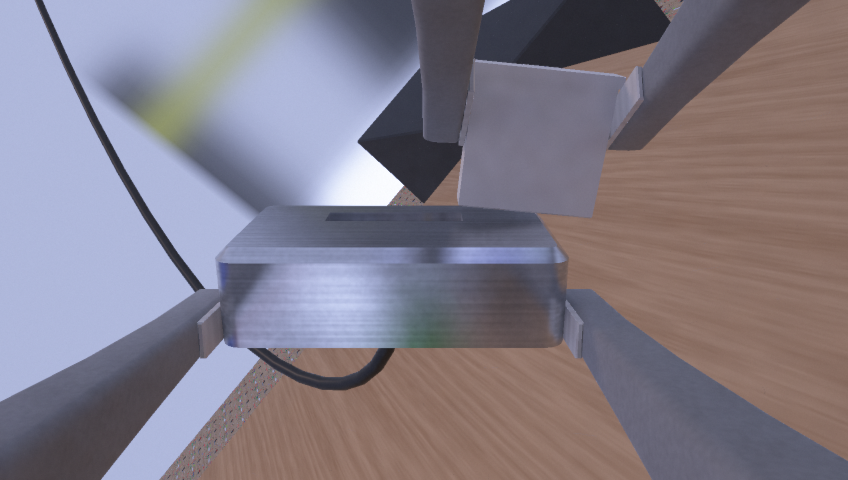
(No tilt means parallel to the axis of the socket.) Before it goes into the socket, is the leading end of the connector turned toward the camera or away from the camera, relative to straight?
away

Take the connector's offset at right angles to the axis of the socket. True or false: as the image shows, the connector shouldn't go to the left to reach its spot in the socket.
False

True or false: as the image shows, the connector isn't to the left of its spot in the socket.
True

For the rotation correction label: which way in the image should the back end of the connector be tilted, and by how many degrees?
Left, 6°

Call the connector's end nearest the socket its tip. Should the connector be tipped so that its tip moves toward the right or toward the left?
Its tip should move toward the right.

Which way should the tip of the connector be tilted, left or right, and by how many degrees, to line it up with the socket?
Right, 6 degrees

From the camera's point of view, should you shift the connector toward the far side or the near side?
The near side

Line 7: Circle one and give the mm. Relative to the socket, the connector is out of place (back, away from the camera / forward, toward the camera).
Back, away from the camera, 1.9 mm
